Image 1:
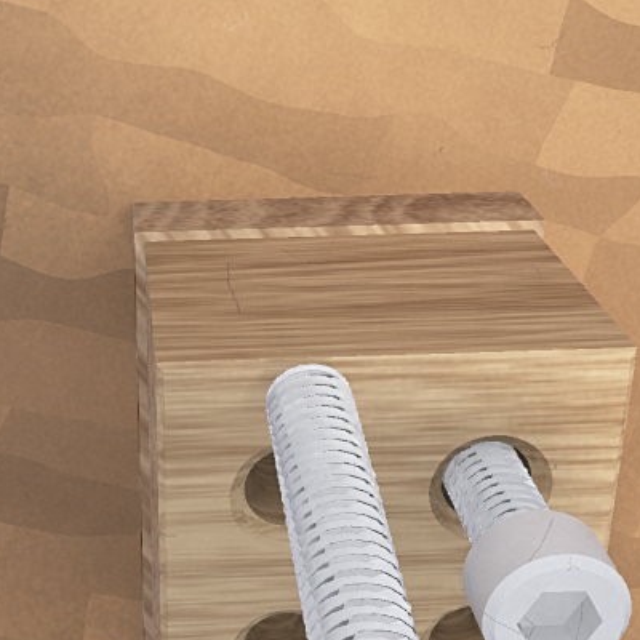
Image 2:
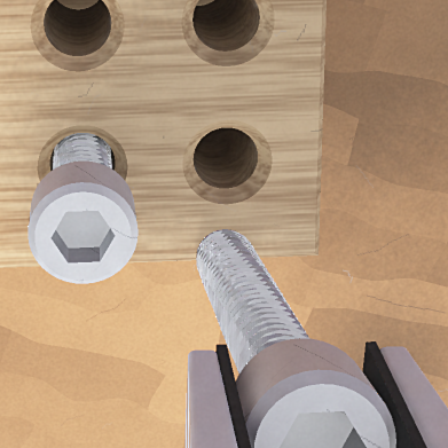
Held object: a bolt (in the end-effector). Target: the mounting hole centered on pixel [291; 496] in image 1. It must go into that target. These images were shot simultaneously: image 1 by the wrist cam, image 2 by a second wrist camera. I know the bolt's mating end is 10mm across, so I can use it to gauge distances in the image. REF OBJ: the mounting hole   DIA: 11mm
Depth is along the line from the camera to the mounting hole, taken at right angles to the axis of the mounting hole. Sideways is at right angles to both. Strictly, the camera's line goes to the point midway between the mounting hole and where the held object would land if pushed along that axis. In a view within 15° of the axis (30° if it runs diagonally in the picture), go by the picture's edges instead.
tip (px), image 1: x=307, y=396
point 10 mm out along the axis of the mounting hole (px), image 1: x=303, y=543
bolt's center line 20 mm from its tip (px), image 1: x=335, y=519
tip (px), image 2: x=224, y=256
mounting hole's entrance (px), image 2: x=227, y=162
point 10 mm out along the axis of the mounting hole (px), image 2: x=237, y=186
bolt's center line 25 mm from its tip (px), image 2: x=251, y=309
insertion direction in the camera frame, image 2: [-0.03, -0.24, 0.97]
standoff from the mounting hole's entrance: 3.5 mm
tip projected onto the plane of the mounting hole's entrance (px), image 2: x=221, y=247
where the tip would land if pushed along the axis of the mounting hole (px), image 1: x=303, y=382
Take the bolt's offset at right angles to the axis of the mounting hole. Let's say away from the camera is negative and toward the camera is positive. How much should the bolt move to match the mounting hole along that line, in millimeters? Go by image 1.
-14.6 mm
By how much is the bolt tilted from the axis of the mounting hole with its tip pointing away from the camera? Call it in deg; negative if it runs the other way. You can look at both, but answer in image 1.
-10
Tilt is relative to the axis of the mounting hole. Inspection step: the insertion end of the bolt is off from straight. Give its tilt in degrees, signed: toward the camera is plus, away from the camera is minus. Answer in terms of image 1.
10°
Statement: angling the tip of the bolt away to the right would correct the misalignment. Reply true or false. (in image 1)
false
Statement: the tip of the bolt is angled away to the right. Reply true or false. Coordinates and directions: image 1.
true
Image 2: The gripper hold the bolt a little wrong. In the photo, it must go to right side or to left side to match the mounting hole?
Right side
